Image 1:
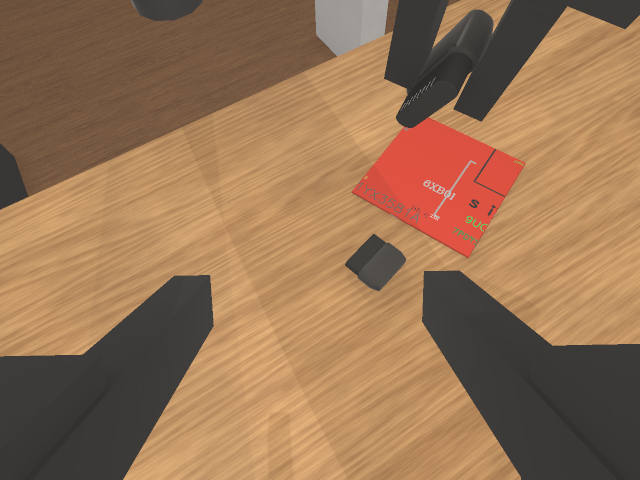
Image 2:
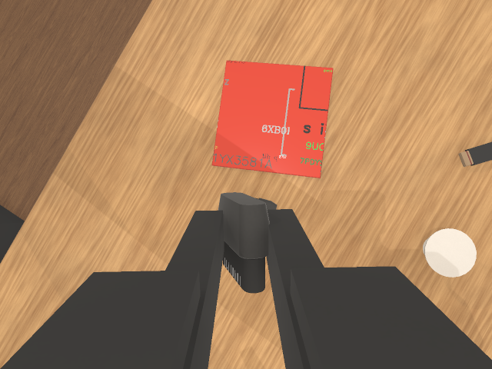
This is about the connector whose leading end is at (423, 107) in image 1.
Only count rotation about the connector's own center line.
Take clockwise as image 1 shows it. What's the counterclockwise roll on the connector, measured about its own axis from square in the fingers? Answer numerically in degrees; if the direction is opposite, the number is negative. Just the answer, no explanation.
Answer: -18.7
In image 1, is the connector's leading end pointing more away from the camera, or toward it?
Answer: toward
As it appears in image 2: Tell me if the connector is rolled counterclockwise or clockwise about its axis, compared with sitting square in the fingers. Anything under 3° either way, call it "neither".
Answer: counterclockwise
